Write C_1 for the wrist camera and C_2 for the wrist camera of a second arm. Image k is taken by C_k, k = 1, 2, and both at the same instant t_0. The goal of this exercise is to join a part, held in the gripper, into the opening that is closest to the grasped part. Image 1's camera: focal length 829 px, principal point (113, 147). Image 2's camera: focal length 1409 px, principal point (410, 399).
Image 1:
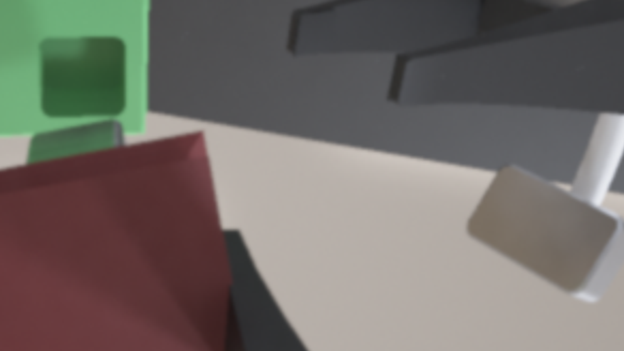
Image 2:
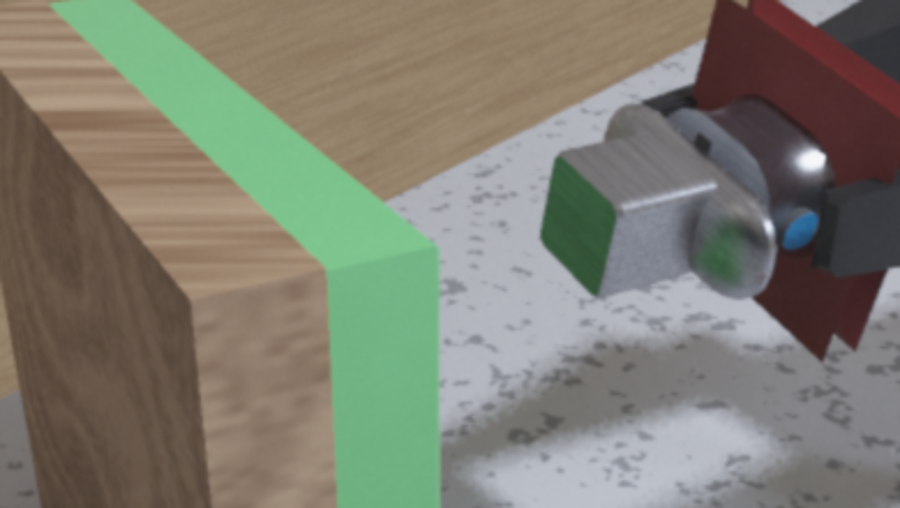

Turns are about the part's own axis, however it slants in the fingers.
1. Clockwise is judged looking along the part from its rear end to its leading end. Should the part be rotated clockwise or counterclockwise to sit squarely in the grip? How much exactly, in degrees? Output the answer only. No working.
Clockwise, 12 deg

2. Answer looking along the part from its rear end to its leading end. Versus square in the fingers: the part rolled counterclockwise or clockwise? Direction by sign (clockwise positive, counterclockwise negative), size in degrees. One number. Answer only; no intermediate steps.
-12

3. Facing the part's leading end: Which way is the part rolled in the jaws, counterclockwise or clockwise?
Clockwise
